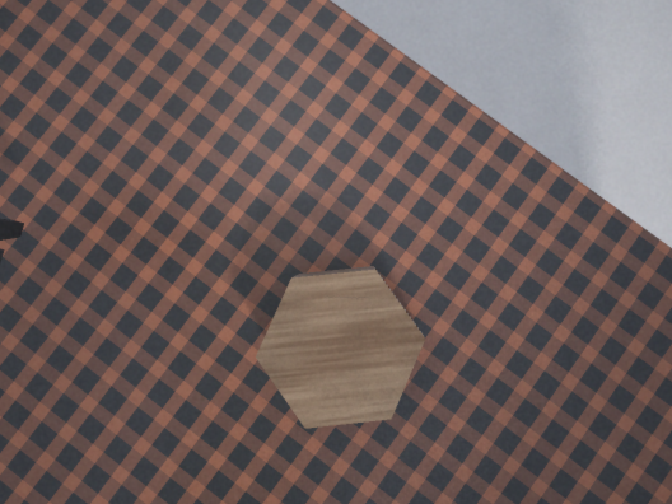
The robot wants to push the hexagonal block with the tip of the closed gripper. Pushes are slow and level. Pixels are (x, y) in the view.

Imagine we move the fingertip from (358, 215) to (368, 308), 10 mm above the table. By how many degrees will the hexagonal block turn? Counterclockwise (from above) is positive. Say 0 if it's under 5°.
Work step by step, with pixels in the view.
In the view, it goes mostly down.
The center of mass is at (341, 341).
The push's line passes right of the center of mass.
Pushing down, right of the center of mass, turns it clockwise.
Answer: -18
